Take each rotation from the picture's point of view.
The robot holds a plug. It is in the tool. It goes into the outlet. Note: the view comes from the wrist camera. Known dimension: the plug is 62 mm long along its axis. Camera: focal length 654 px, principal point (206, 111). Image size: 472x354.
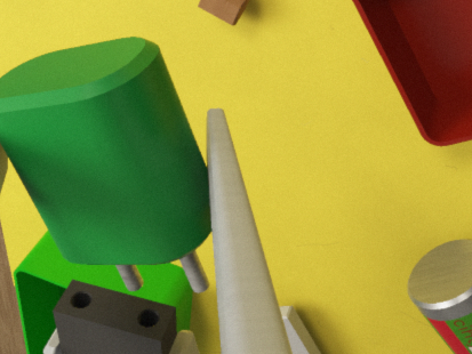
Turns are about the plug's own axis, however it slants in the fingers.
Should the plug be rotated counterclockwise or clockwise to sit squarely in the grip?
counterclockwise

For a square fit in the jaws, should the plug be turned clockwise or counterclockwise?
counterclockwise
